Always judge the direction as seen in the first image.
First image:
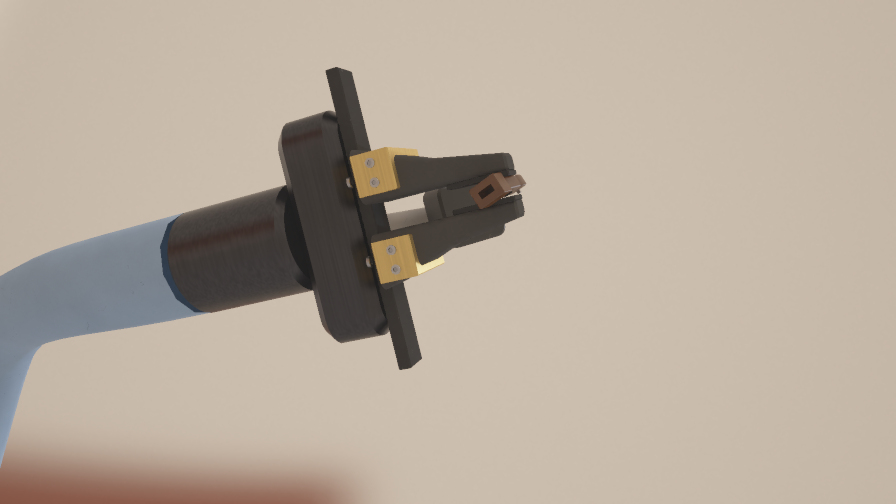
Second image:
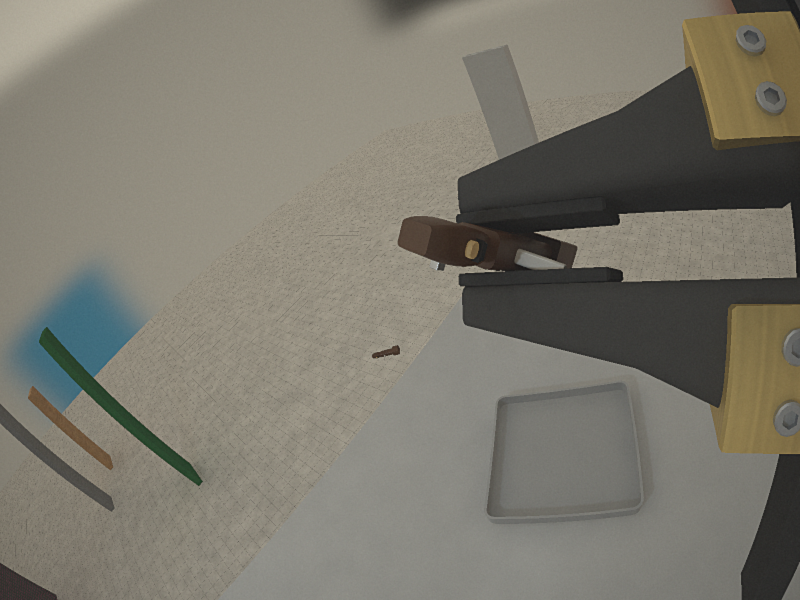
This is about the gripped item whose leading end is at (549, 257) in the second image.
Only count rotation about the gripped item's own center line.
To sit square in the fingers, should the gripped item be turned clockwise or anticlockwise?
Clockwise
